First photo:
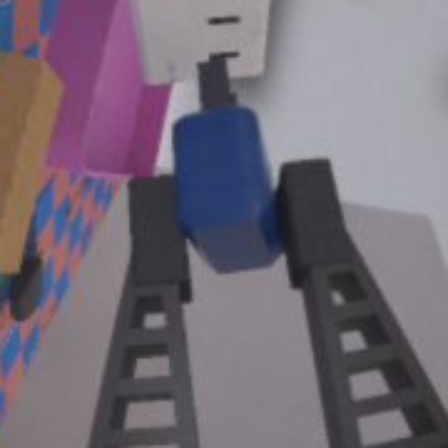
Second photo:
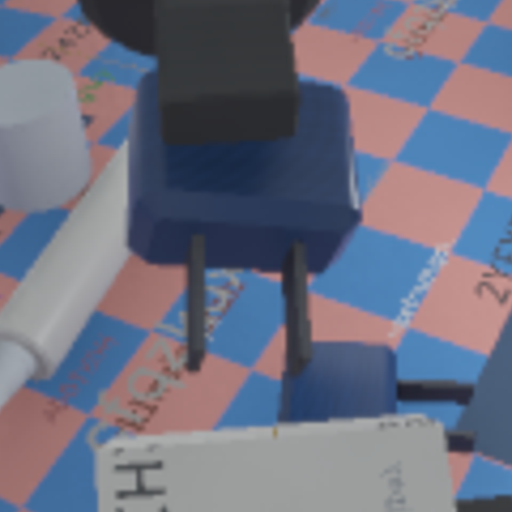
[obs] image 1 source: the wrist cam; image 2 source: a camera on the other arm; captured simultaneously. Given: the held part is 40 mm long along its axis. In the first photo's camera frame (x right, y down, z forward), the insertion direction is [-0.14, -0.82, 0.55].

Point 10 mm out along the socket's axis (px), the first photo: (229,72)

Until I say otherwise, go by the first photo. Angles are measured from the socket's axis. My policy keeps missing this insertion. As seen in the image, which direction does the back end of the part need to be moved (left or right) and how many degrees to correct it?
Right, 2 degrees
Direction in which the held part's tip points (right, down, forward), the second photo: [0.06, 0.92, -0.38]

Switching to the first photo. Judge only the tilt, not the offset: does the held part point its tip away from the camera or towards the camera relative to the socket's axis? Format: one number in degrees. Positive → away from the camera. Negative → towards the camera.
3
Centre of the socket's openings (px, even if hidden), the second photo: (258,450)
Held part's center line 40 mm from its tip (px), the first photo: (235,248)
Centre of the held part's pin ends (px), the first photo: (217,78)

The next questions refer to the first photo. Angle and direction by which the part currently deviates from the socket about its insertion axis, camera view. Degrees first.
11° counterclockwise

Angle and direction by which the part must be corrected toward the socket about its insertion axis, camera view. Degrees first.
11° clockwise
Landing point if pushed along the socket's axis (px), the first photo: (212,39)
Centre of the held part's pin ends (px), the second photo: (249,366)
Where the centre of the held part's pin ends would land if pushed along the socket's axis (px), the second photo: (258,457)

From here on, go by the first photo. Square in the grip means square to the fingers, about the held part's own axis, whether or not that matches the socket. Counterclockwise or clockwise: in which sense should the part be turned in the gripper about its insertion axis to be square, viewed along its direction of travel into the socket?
Clockwise

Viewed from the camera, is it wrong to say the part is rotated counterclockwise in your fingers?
No

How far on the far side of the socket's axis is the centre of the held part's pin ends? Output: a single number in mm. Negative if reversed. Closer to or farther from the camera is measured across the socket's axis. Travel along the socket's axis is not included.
0
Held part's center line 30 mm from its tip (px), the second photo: (239,161)

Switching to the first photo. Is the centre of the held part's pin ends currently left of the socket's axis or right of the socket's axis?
Left

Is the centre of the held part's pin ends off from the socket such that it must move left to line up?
No
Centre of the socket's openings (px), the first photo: (224,38)
